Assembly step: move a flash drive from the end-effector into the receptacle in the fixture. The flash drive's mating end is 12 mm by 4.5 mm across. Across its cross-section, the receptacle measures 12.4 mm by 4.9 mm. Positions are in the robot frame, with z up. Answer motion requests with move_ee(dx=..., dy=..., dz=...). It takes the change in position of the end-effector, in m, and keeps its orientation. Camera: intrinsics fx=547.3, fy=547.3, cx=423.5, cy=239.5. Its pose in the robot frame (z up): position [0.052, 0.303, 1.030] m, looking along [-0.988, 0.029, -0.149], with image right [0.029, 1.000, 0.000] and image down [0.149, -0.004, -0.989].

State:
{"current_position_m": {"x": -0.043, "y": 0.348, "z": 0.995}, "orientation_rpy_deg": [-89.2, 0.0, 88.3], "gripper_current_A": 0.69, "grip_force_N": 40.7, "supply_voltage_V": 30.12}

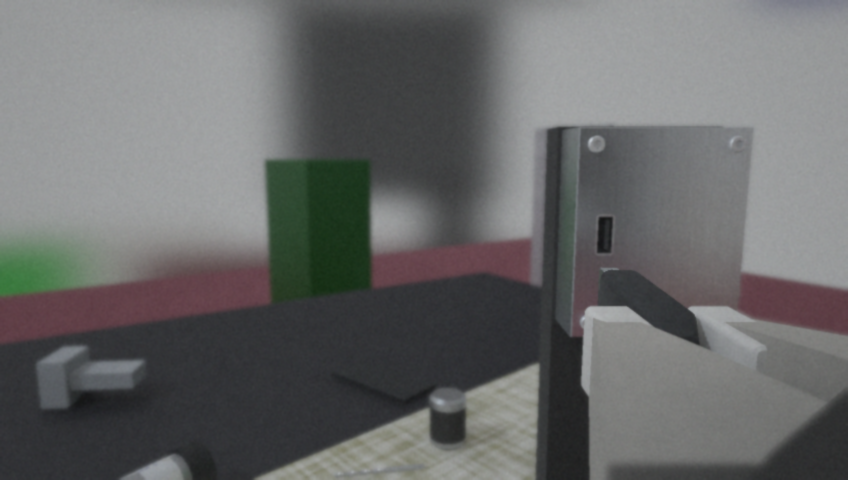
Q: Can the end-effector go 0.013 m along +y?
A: move_ee(dx=0.000, dy=0.013, dz=0.000)
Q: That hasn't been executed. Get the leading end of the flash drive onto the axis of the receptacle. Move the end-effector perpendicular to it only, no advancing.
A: move_ee(dx=0.000, dy=0.013, dz=0.008)
